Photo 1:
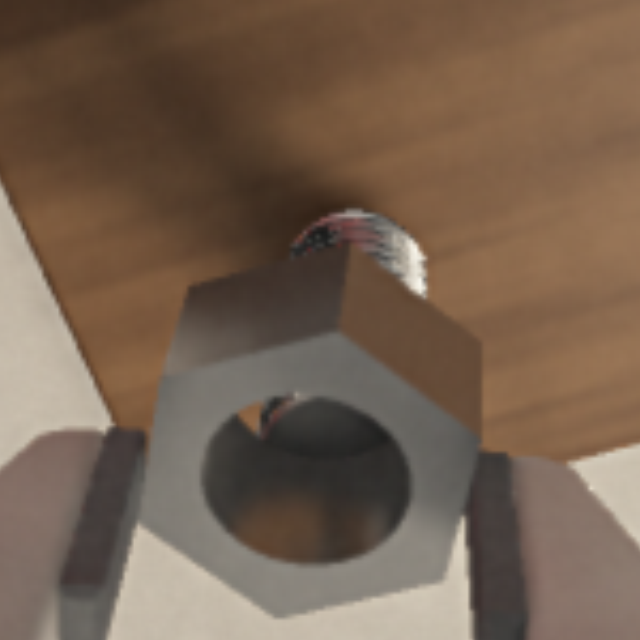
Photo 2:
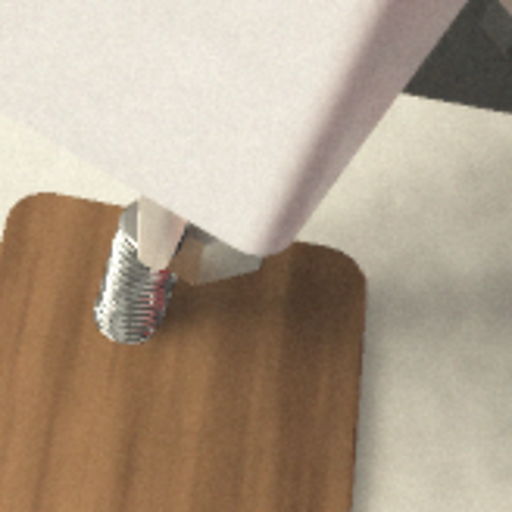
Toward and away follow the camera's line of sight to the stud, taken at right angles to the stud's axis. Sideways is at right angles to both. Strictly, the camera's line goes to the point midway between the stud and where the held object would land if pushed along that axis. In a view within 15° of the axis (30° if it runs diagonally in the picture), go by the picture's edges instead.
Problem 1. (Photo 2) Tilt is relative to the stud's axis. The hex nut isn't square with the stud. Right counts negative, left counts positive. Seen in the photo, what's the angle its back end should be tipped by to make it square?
-3°

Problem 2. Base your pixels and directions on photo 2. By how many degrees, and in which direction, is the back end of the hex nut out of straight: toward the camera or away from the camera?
3°, away from the camera

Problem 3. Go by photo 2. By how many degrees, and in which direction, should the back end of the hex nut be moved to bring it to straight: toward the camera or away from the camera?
3°, toward the camera

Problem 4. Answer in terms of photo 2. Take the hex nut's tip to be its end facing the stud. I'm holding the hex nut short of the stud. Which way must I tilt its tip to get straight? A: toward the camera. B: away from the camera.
B

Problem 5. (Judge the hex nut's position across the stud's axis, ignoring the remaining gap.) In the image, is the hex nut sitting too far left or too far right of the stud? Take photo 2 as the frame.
Right

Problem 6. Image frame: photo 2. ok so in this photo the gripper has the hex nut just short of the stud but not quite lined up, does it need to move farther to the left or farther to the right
farther to the left
